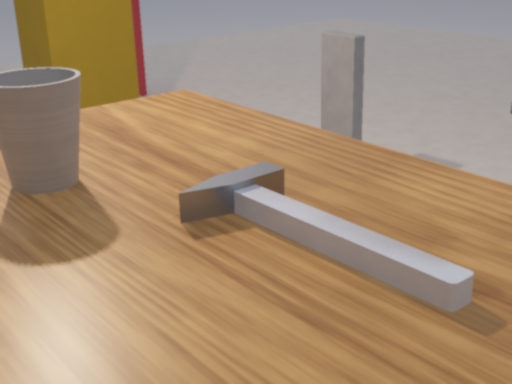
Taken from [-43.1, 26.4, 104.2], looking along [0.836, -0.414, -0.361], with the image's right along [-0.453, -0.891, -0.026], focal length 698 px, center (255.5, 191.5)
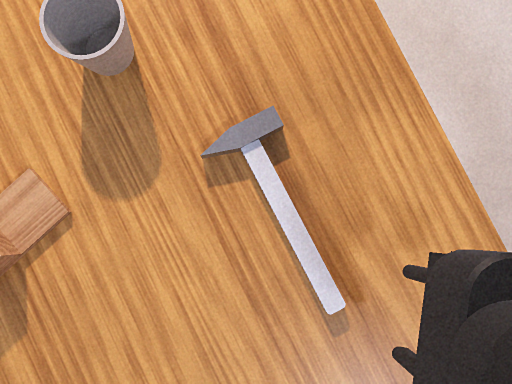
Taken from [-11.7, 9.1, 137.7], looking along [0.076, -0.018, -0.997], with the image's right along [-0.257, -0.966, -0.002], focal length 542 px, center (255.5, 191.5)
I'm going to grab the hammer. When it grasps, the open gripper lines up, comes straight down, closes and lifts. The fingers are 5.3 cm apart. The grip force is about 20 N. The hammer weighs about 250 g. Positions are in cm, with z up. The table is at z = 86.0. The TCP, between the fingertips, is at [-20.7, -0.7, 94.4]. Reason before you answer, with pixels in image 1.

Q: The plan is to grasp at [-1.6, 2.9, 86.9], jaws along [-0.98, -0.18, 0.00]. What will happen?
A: Open fingertips: [268, 168] and [315, 187]
Their height above the table: 0.9 cm
Way in: clear.
Between the pads: nothing. They close 0.5 cm to the side of it.
Answer: The fingers miss it, and close on air.
